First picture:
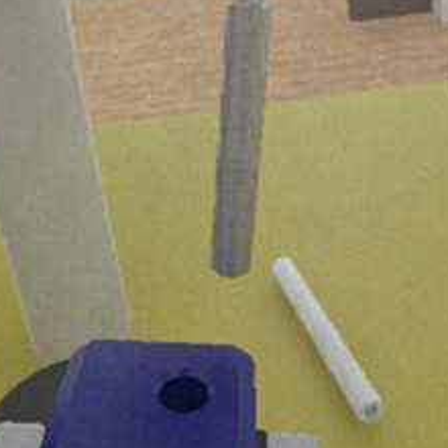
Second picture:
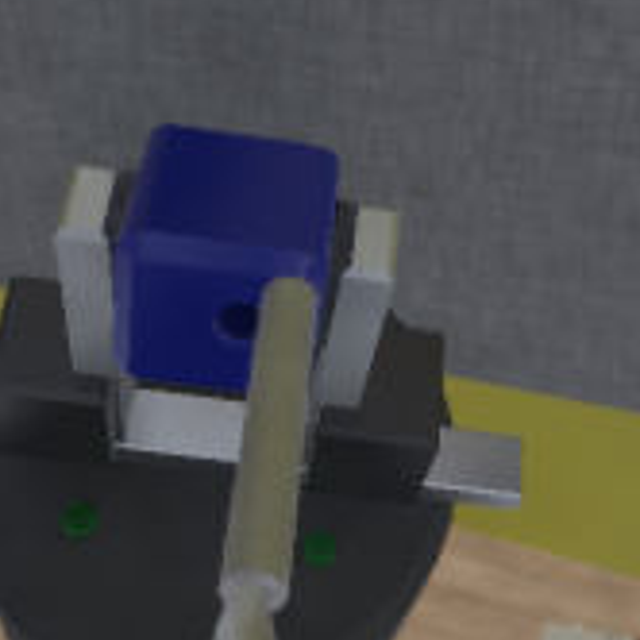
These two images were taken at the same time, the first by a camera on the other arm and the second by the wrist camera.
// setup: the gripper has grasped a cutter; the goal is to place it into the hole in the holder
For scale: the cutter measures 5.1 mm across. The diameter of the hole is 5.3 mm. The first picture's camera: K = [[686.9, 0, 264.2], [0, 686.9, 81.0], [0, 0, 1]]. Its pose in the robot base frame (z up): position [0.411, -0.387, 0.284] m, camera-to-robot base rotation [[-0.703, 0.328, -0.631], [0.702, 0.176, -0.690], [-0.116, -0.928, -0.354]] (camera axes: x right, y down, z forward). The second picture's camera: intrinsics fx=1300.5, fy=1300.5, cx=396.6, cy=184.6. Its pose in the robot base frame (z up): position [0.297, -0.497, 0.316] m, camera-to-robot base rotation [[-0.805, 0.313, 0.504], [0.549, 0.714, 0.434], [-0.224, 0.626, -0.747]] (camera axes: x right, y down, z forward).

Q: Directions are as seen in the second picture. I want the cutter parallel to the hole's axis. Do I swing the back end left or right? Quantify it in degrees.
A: 0°
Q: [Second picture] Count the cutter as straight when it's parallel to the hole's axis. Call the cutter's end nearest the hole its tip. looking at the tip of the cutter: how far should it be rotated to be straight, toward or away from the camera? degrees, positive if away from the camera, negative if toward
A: -3°
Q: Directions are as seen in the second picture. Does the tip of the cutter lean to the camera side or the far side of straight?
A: It leans to the far side, by 3°.
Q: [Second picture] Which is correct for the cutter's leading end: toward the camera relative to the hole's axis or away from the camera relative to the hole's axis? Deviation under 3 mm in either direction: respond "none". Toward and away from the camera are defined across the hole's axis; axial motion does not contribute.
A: Toward
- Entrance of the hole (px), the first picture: (184, 389)
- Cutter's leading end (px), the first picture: (230, 268)
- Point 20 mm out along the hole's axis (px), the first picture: (191, 225)
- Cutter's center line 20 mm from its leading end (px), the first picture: (241, 112)
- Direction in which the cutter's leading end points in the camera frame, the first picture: [-0.08, 0.96, 0.28]
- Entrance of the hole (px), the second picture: (242, 325)
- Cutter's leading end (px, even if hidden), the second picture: (290, 294)
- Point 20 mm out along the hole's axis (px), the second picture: (215, 485)
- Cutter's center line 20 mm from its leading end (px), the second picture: (269, 461)
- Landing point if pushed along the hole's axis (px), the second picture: (297, 243)
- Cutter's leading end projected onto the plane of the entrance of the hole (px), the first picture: (227, 315)
